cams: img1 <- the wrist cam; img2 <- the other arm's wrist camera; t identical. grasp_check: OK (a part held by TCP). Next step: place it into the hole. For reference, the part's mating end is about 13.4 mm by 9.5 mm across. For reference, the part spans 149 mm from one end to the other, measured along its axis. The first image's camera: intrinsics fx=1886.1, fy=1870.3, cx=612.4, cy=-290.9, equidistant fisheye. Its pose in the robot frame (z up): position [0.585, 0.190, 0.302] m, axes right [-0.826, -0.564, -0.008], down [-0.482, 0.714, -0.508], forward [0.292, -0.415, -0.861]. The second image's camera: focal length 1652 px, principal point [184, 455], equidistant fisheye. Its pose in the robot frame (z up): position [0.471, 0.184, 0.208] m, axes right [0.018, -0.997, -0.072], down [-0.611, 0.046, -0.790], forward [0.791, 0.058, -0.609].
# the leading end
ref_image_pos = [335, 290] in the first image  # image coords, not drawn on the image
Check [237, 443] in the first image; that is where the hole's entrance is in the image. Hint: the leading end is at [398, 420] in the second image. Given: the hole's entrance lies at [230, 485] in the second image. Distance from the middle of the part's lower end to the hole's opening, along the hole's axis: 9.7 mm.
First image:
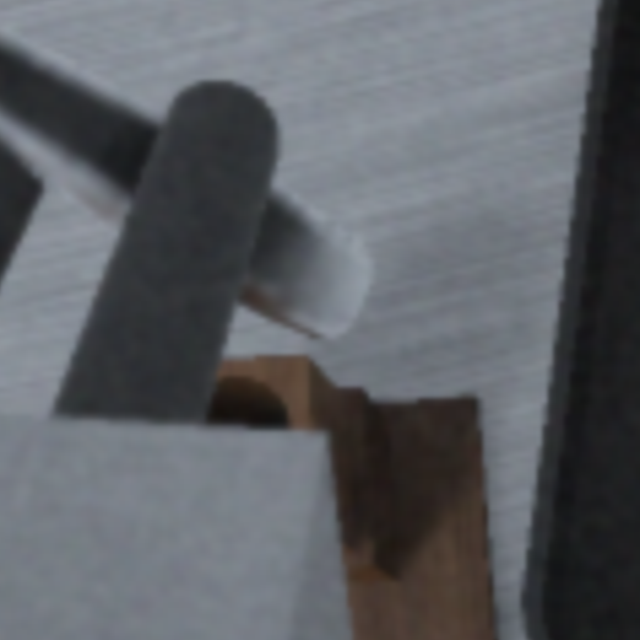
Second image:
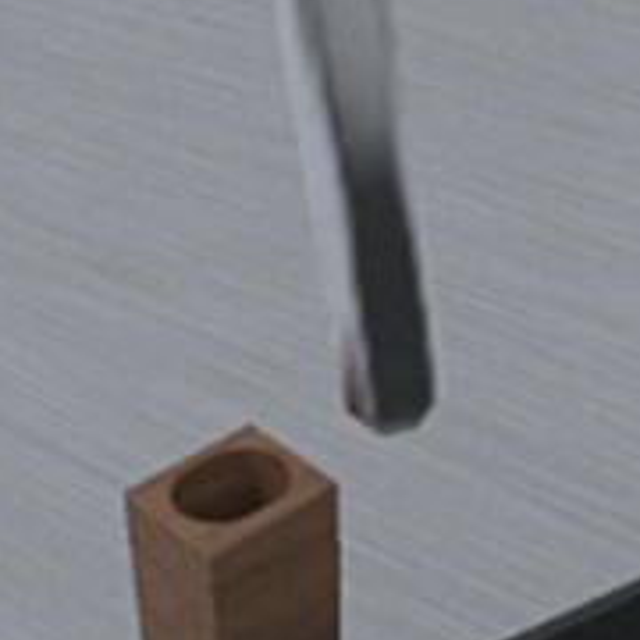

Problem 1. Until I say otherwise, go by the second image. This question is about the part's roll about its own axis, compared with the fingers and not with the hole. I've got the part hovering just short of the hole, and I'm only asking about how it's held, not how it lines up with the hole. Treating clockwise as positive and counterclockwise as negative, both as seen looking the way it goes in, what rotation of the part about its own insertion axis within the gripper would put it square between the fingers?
-21°
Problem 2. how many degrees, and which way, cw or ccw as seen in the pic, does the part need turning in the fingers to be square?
21° ccw
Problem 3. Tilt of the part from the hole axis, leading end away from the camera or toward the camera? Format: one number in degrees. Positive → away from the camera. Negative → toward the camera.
-1
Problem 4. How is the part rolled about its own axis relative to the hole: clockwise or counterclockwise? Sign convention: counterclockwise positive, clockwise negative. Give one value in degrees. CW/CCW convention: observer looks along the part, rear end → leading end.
-26
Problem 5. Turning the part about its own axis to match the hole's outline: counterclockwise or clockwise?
counterclockwise
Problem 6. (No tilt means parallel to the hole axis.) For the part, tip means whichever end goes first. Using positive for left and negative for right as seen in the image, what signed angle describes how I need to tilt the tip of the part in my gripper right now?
7°
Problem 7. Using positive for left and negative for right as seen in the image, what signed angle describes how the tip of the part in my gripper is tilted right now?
-7°
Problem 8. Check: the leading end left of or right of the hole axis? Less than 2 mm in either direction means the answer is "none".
right
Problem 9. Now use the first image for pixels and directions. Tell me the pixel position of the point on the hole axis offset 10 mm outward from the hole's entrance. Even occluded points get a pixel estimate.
[220, 431]
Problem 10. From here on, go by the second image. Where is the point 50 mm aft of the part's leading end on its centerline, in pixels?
[343, 63]
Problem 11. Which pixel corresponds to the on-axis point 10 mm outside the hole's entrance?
[226, 424]
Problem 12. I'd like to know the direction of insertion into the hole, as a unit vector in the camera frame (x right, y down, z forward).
[0.07, 0.79, 0.61]
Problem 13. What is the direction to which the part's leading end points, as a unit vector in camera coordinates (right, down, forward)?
[0.19, 0.79, 0.58]
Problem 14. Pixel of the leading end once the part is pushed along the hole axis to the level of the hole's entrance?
[397, 479]
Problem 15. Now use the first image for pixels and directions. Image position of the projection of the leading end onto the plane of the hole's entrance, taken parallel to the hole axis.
[346, 307]
